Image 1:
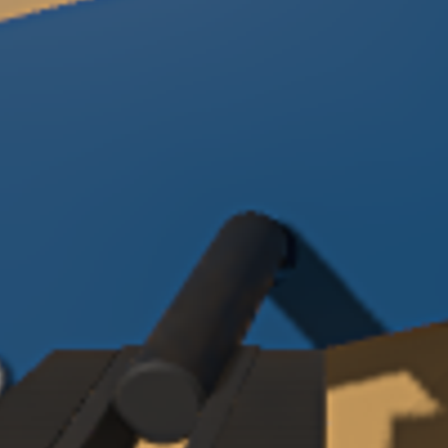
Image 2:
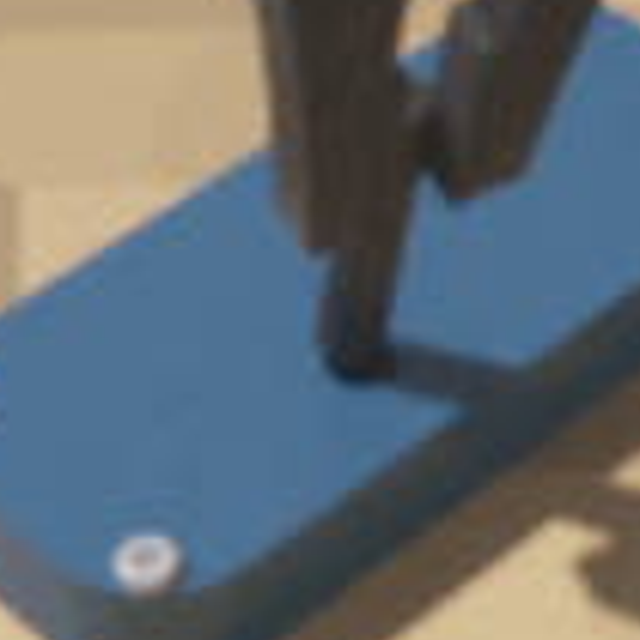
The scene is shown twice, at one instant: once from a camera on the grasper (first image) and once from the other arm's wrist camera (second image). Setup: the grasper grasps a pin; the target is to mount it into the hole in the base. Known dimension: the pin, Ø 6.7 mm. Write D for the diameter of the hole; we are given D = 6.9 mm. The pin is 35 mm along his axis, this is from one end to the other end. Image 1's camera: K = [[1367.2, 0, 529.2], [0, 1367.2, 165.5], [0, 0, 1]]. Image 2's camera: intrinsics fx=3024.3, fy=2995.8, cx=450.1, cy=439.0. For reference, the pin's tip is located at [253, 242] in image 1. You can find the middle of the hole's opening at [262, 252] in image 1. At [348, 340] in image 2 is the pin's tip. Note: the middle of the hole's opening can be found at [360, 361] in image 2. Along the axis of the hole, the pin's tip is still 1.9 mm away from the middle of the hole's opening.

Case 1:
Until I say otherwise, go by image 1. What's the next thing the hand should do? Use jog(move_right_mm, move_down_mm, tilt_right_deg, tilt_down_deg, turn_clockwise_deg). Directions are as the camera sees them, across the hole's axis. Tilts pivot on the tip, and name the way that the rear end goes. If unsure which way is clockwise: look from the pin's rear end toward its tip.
jog(0.5, 1.3, -2, -10, 0)
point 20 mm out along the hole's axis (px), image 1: [209, 294]
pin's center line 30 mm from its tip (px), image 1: [175, 376]
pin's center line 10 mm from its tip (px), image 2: [361, 276]
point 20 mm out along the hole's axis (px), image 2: [361, 206]
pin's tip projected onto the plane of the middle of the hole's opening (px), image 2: [348, 354]
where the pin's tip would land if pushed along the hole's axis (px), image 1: [257, 239]
